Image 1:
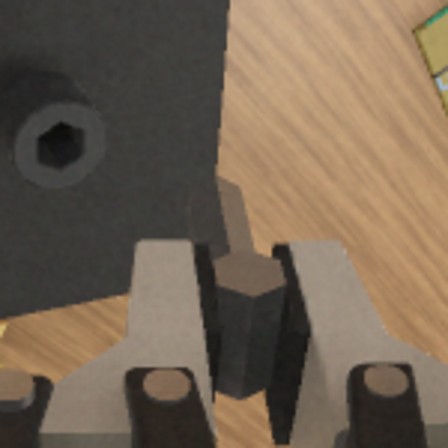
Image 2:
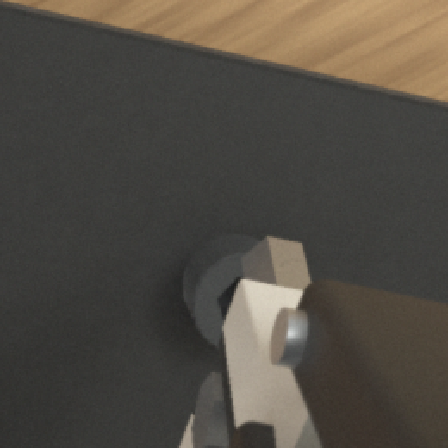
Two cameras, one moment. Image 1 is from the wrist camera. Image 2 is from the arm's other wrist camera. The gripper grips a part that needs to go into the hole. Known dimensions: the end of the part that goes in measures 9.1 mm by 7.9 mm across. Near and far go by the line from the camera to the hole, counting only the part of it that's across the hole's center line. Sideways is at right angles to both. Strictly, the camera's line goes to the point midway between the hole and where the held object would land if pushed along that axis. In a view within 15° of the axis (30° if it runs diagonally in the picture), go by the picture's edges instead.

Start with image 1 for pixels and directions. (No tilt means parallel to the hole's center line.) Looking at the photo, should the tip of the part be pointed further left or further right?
It should be pointed further left.
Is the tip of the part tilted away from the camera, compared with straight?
Yes
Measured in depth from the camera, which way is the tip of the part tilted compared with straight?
Away from the camera
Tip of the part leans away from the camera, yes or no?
Yes
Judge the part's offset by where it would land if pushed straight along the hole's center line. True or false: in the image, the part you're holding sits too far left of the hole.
False
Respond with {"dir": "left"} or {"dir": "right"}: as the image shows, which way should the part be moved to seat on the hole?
{"dir": "left"}
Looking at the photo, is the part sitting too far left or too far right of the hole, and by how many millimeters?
Too far right, 15.5 mm
